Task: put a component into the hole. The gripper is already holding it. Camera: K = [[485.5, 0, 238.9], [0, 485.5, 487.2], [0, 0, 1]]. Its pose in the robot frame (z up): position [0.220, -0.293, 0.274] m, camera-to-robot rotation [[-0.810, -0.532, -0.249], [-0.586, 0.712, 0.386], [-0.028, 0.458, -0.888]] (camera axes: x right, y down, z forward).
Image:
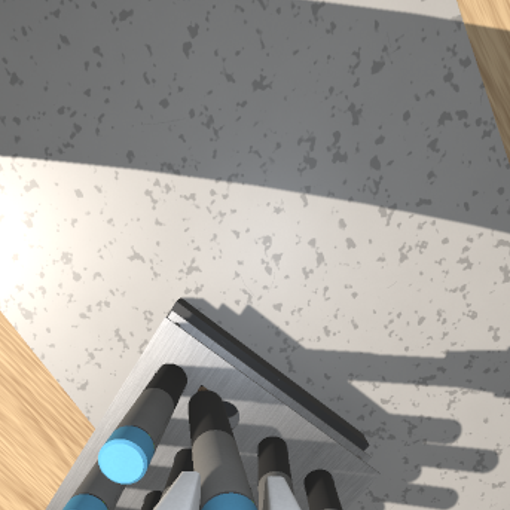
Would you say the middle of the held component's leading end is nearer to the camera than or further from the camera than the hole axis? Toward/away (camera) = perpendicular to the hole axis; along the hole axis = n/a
Nearer

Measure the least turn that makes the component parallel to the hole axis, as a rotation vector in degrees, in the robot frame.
[-5, 7, 0]

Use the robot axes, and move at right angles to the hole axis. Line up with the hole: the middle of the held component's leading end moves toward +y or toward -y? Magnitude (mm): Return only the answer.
+y, 7.1 mm

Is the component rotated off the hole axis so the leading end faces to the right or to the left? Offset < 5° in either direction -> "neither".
Left

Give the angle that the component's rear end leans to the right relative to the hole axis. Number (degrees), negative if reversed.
8

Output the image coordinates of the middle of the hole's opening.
(223, 416)

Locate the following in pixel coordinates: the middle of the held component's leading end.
(201, 386)

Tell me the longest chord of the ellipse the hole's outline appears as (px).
33 px

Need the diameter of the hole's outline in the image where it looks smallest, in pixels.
31 px

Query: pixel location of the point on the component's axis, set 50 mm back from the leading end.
(209, 424)

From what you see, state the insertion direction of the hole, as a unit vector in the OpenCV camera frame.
[0.03, -0.46, 0.89]

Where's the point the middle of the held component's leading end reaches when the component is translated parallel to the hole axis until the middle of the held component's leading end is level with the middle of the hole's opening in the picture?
(202, 384)

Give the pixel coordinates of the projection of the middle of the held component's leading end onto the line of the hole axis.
(222, 419)
